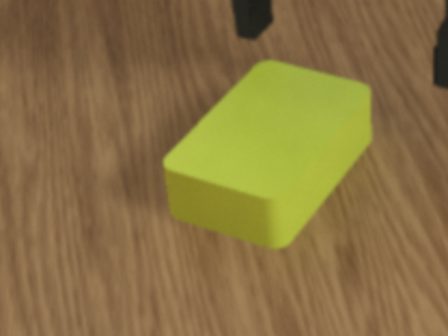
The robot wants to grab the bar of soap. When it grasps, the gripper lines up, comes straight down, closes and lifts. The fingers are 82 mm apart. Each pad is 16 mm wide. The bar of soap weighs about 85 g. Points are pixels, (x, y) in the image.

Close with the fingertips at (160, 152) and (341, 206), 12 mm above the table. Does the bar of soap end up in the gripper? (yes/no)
yes
